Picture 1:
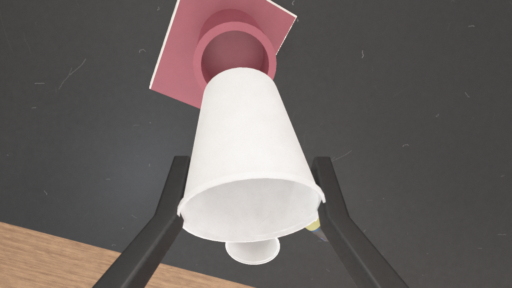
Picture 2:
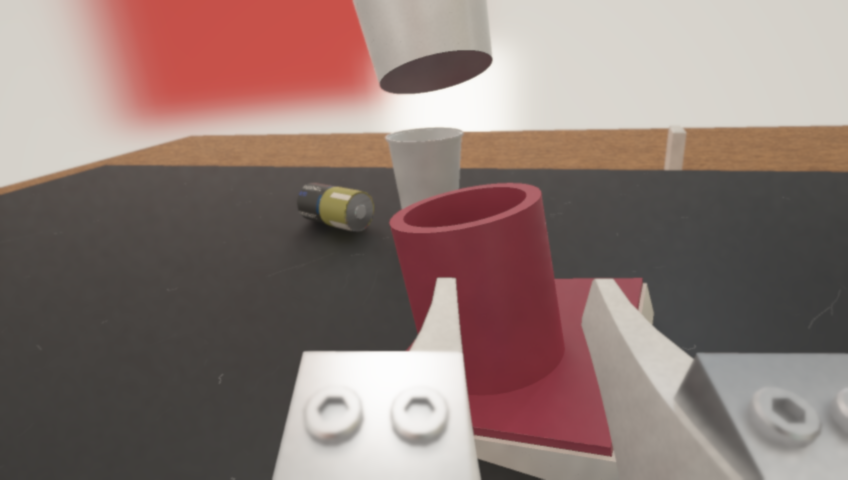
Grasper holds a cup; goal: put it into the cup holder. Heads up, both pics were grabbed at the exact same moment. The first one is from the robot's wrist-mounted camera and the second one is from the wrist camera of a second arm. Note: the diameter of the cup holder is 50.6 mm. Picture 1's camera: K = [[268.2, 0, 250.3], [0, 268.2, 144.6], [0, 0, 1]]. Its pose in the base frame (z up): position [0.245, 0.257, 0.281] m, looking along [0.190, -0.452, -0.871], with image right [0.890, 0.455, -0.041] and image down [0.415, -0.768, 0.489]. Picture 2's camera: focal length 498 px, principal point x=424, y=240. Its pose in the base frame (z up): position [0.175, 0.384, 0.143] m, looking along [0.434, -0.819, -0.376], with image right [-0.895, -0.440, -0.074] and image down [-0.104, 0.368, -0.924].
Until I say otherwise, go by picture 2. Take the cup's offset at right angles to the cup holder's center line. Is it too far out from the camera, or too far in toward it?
Too far out from the camera, 3.3 mm.
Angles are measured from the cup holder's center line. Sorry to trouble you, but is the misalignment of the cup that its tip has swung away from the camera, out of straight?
No
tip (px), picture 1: x=240, y=99
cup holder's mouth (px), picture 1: x=235, y=66
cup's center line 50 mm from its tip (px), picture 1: x=247, y=169
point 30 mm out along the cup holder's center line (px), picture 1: x=238, y=80
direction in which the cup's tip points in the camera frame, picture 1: [-0.09, -0.77, 0.63]
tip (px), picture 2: x=435, y=74
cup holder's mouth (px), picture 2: x=463, y=205
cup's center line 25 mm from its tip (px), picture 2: x=422, y=9
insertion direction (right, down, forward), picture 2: [0.22, 0.93, 0.30]
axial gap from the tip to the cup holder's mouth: 51.7 mm
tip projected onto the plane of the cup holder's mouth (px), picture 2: x=462, y=203
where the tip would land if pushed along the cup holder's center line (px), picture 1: x=235, y=71
